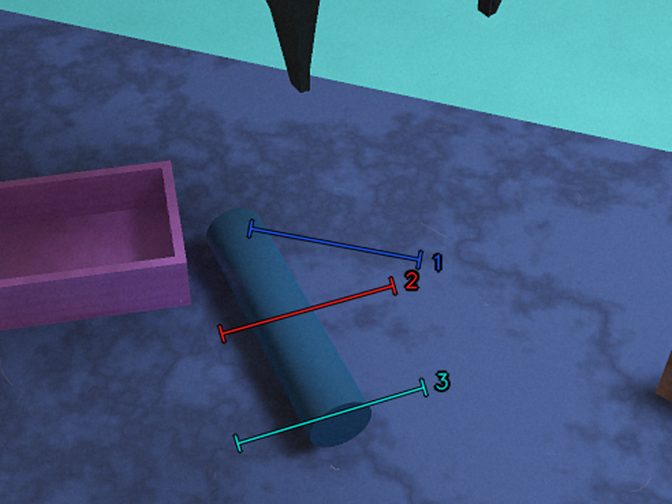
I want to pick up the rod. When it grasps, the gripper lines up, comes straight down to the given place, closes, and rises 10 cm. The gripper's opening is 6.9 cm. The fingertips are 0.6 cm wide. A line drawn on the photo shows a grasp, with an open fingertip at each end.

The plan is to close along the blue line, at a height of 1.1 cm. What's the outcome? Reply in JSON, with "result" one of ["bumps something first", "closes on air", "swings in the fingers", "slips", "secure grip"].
{"result": "bumps something first"}
